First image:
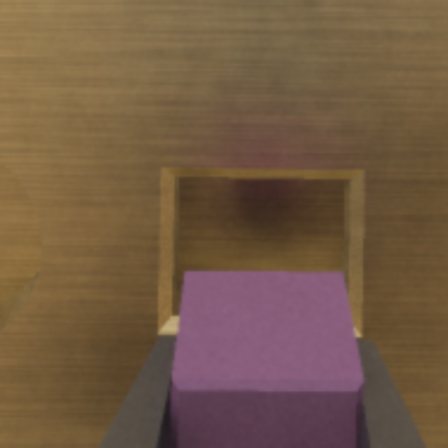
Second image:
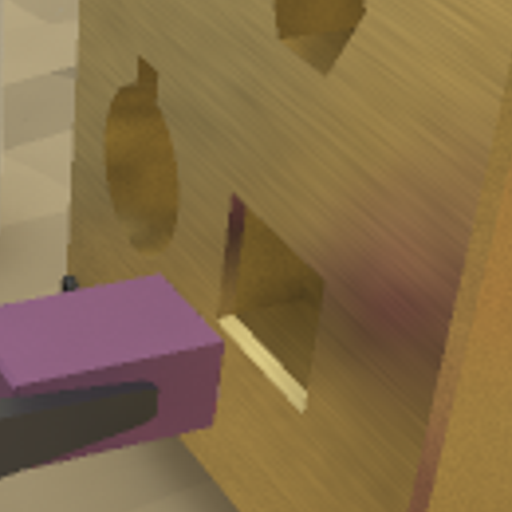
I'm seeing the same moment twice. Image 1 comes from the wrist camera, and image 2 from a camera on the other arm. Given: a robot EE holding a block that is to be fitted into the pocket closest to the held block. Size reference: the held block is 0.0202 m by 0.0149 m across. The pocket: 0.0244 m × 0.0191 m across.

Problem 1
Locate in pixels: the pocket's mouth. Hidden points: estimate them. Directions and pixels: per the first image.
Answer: (261, 251)
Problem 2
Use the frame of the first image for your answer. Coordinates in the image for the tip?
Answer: (262, 327)
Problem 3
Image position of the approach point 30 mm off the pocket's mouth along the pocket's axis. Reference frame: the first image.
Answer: (261, 343)
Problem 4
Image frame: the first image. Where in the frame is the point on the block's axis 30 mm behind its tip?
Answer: (266, 440)
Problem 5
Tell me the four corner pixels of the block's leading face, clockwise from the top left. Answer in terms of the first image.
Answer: (191, 274), (335, 276), (333, 380), (189, 379)
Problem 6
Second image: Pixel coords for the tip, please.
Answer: (190, 348)
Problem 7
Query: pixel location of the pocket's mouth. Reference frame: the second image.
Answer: (267, 302)
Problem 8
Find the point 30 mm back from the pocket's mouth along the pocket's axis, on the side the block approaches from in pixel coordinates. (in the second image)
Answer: (86, 339)
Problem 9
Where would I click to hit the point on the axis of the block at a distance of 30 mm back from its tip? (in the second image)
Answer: (7, 388)
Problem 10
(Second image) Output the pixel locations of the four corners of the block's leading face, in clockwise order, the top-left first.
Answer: (166, 280), (225, 342), (215, 418), (159, 354)
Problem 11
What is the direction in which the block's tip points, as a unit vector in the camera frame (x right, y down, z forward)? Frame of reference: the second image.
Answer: [0.92, -0.24, 0.32]
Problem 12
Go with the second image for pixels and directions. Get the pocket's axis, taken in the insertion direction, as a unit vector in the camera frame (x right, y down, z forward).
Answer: [0.92, -0.24, 0.31]
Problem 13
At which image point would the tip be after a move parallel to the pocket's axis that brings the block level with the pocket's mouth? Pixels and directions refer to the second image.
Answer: (263, 333)
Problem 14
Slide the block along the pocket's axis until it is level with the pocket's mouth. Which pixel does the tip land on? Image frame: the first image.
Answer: (262, 290)
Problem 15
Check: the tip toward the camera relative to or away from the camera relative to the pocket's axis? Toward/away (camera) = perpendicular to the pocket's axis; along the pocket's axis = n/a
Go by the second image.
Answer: away
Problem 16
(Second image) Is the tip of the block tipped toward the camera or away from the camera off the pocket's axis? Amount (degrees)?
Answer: away, 0.9°
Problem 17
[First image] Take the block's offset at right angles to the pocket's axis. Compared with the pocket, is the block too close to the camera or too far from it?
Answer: Too far
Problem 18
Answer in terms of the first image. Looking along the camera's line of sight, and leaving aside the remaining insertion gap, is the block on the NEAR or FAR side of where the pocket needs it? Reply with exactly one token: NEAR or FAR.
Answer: FAR
